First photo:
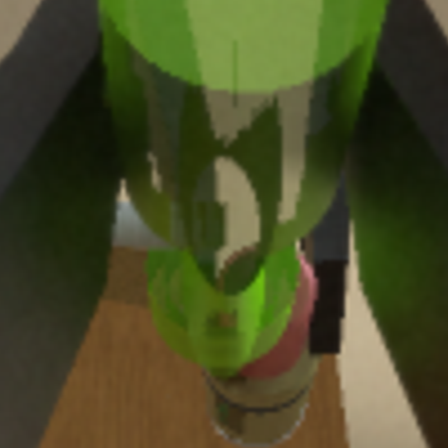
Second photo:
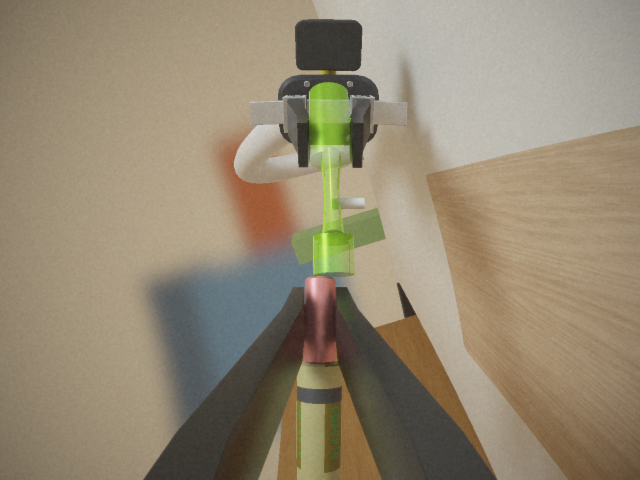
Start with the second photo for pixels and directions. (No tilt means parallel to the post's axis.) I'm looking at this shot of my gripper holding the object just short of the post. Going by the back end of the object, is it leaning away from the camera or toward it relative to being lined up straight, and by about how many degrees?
Toward the camera, 2°
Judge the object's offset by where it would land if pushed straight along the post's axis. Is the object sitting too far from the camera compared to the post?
Yes
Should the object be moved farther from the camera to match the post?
No
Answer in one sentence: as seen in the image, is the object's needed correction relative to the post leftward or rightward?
Its needed correction is leftward.
